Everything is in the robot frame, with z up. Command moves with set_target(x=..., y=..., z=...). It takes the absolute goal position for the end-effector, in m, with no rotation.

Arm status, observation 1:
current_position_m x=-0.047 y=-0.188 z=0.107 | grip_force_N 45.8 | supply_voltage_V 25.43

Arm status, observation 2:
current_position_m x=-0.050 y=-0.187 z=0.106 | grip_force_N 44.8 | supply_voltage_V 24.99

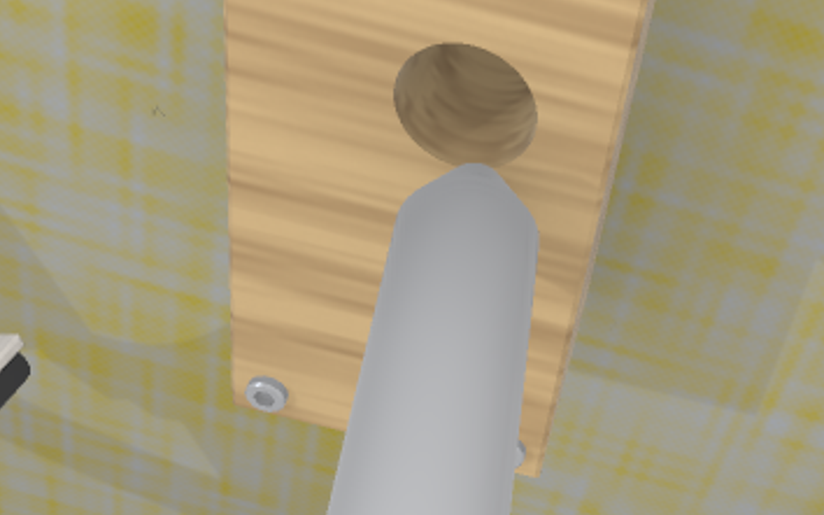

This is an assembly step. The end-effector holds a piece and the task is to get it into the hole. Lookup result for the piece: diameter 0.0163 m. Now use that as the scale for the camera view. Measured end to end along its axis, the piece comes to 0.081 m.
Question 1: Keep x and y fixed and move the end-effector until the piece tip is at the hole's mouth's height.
set_target(x=-0.050, y=-0.187, z=0.105)
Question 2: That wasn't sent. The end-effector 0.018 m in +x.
set_target(x=-0.032, y=-0.187, z=0.106)
